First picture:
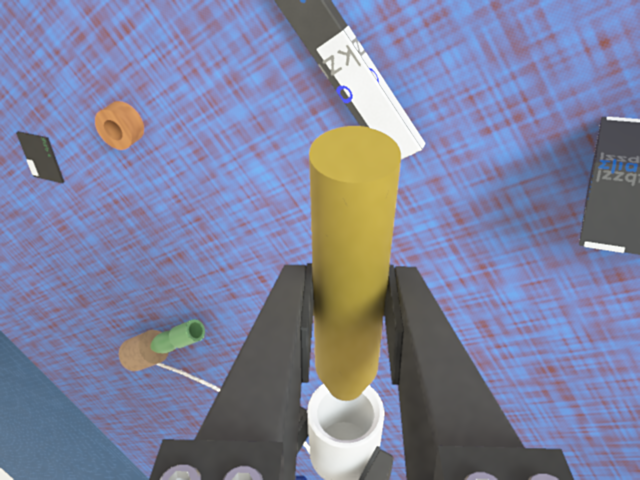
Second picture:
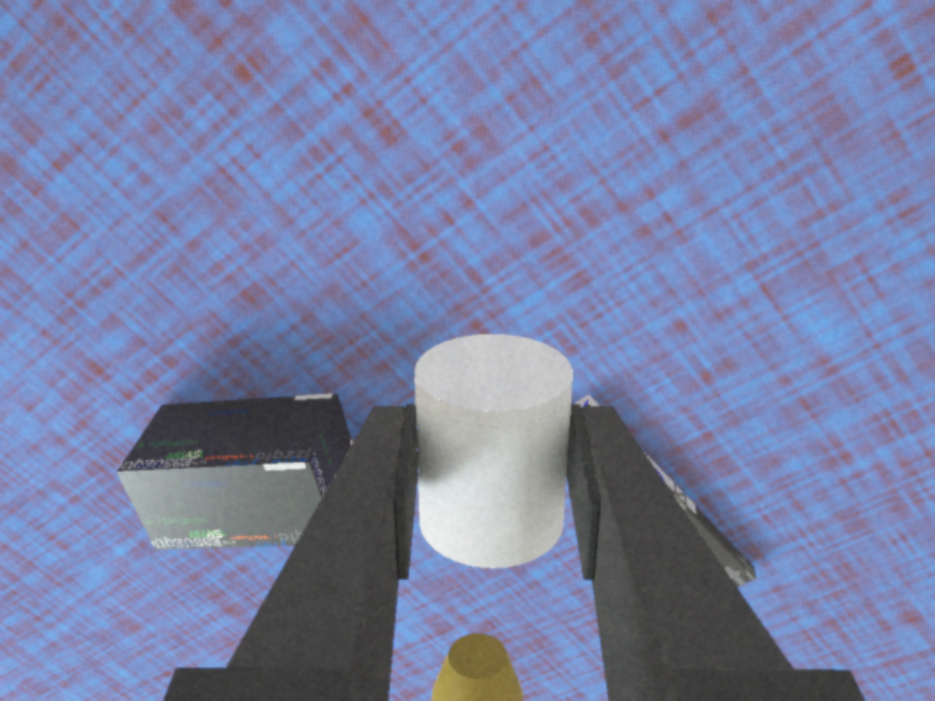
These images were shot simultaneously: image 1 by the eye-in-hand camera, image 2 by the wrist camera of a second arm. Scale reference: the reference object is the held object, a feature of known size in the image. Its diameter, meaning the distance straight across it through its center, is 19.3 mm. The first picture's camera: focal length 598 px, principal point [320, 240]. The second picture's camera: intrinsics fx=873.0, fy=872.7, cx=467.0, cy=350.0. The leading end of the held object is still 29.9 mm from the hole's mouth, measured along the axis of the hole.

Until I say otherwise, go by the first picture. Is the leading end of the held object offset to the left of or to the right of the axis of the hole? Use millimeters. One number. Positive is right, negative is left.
-0.4
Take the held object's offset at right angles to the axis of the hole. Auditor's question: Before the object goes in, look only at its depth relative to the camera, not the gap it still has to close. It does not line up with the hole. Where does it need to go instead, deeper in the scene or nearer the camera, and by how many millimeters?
Deeper in the scene, 6.7 mm
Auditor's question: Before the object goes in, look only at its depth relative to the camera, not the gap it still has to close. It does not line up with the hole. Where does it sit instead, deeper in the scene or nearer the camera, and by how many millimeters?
Nearer the camera, 6.7 mm
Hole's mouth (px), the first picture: [345, 410]
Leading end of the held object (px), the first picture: [345, 384]
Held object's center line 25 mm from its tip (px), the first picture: [347, 339]
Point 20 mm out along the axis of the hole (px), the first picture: [347, 381]
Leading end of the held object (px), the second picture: [477, 655]
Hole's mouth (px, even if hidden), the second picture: [491, 520]
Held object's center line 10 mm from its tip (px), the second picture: [477, 689]
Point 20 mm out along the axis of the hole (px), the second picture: [490, 597]
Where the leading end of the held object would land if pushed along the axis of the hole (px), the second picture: [478, 541]
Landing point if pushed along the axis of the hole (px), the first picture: [343, 427]
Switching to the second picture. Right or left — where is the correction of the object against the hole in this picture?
Right
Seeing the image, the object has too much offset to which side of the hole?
The left
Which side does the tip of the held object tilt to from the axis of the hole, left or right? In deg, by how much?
0 deg
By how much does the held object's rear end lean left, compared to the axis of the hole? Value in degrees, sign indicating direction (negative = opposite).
0
